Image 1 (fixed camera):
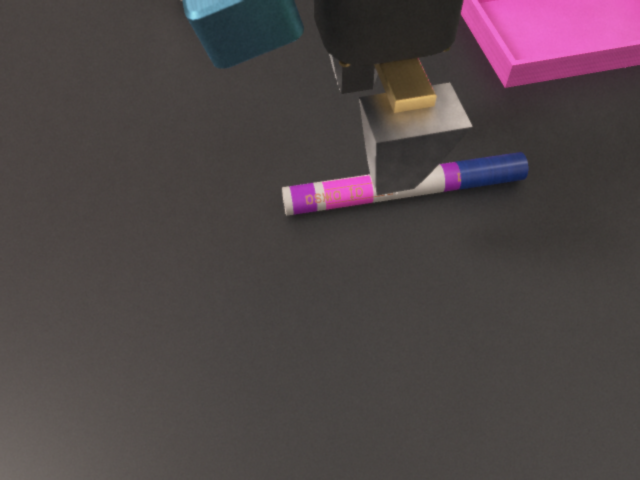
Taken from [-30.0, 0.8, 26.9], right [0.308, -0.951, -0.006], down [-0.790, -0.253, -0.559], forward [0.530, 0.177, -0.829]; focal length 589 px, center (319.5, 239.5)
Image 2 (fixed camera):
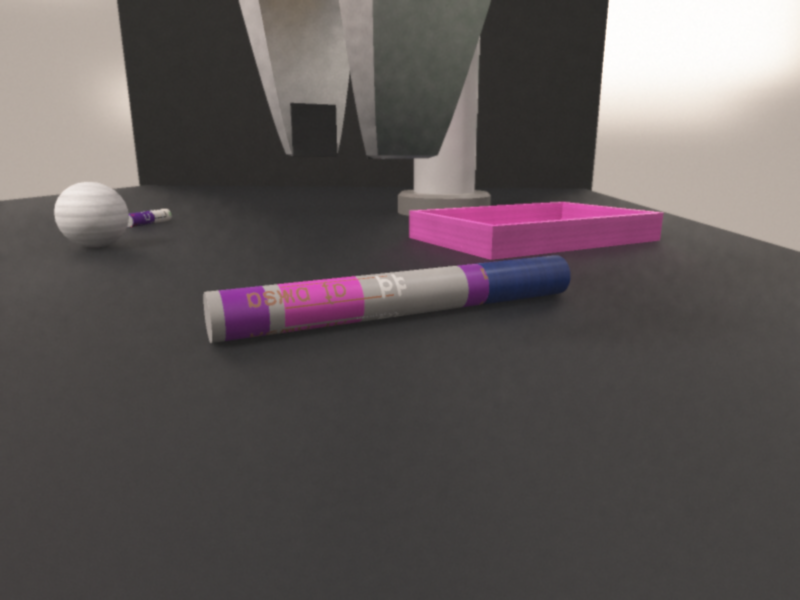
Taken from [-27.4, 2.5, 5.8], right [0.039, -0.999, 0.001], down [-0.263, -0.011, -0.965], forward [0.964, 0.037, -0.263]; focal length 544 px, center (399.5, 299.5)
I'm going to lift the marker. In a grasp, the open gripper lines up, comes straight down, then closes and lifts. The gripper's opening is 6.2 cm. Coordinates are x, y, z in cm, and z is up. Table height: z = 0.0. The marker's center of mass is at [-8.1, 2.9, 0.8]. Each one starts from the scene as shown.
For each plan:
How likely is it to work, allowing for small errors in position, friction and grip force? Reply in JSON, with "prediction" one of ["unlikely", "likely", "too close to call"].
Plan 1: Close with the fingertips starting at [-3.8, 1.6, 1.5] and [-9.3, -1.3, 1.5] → {"prediction": "unlikely"}
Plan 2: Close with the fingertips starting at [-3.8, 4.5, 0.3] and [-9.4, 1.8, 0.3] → {"prediction": "likely"}
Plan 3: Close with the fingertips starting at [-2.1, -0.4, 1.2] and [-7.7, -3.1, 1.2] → {"prediction": "too close to call"}
